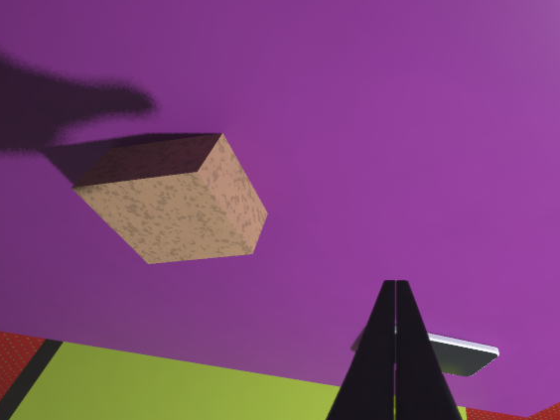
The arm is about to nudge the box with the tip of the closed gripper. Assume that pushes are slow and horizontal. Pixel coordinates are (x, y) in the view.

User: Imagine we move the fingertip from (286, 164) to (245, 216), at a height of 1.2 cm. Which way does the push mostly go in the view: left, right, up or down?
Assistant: down

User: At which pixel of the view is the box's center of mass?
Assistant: (183, 202)

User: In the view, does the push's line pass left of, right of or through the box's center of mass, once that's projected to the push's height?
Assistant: Right of it

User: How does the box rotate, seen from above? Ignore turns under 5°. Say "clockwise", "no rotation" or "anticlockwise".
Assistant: clockwise
